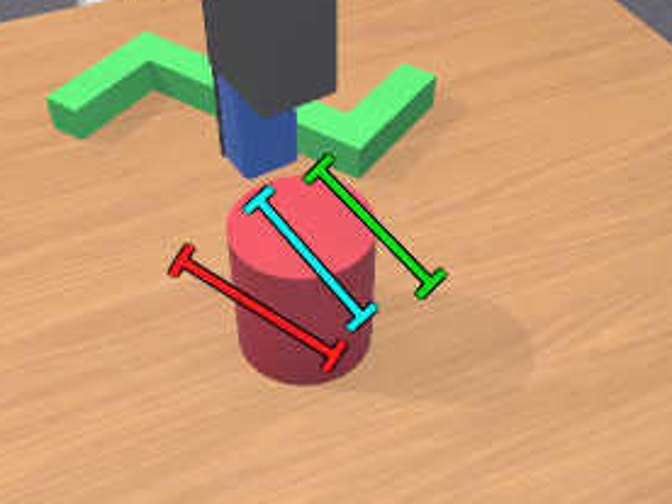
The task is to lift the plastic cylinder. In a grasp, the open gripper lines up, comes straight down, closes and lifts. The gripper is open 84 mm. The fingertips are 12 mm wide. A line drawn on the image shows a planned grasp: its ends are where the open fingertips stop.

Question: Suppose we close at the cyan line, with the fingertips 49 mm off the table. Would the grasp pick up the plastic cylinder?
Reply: Yes
